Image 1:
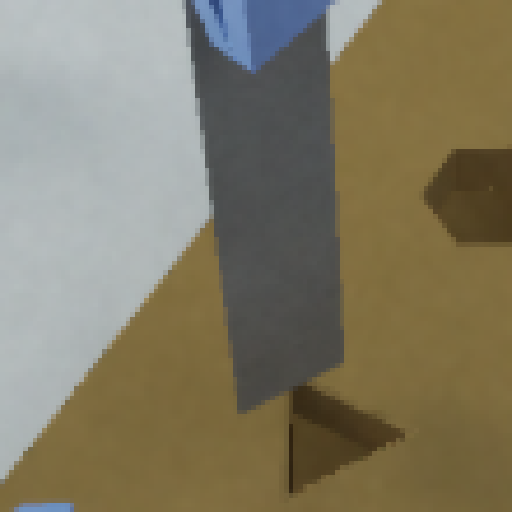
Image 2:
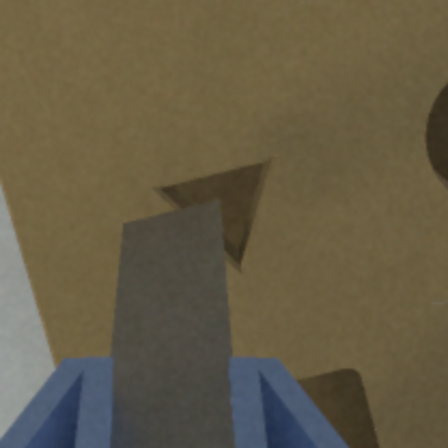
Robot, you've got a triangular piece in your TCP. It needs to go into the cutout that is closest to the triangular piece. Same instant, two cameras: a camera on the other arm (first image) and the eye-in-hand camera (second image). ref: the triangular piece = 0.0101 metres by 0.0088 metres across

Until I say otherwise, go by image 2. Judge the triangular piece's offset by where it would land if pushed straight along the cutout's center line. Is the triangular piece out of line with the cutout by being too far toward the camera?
No
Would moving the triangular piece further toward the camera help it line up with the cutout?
Yes
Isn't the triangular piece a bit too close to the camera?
No
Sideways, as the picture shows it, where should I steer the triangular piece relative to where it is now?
Further right
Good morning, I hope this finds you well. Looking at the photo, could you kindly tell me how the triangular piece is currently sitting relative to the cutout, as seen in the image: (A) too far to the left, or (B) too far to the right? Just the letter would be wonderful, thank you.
A
